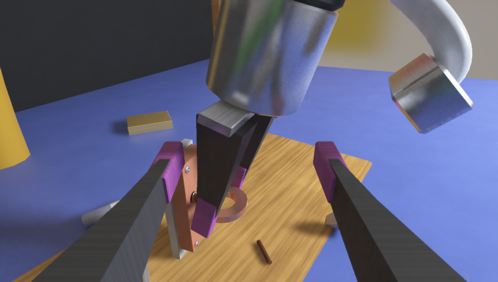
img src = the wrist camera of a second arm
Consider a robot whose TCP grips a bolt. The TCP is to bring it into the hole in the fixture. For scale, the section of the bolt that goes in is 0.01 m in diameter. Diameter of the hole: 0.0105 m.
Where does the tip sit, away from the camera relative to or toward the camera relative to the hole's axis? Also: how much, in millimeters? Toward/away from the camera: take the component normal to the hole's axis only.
Toward, 1.8 mm
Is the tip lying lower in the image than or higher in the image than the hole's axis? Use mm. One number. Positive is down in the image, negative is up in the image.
-0.7
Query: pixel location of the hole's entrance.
(193, 197)
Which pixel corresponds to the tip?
(194, 196)
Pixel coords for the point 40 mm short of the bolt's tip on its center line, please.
(239, 206)
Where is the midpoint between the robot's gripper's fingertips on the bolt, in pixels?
(217, 208)
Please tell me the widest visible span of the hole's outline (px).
13 px
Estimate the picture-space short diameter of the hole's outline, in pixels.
6 px
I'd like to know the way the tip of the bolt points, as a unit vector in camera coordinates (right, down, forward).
[-0.96, -0.15, 0.25]
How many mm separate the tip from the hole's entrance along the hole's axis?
1.6 mm
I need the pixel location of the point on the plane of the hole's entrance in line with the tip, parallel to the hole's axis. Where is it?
(192, 196)
